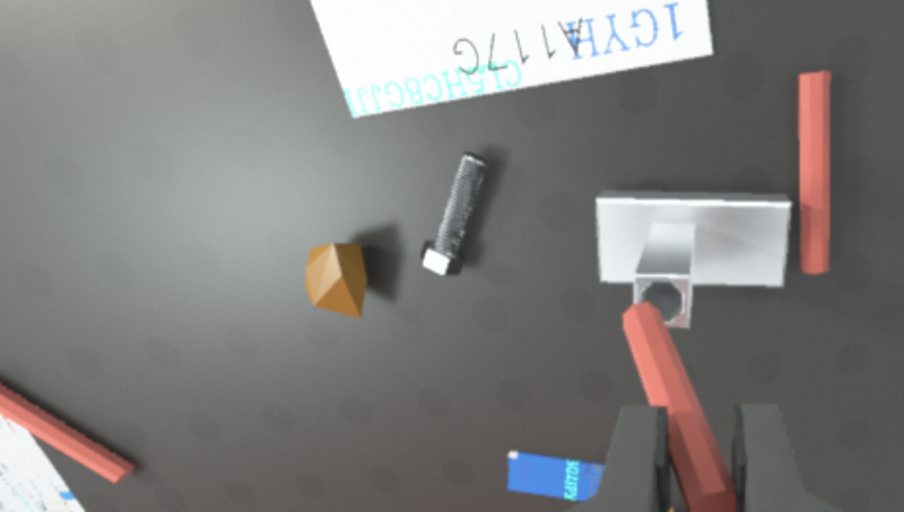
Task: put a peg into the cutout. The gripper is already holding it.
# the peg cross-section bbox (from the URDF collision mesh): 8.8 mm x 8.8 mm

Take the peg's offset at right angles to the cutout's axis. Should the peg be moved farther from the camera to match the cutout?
No
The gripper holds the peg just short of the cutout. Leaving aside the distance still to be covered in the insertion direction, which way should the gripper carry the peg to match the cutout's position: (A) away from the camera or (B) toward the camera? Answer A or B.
B
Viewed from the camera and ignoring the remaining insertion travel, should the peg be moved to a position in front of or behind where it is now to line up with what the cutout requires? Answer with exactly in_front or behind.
in_front
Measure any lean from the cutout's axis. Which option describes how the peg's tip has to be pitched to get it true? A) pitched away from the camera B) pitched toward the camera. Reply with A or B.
A
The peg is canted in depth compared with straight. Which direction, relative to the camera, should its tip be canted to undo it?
Away from the camera
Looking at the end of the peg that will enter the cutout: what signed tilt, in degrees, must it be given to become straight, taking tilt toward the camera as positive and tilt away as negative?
-10°
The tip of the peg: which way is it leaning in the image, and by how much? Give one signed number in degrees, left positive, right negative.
20°
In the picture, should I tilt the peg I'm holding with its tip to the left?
No
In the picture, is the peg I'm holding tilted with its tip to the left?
Yes
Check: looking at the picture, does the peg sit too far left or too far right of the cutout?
Too far left
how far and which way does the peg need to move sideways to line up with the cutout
3.8 mm right
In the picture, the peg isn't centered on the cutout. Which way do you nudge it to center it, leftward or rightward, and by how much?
Rightward, 3.8 mm
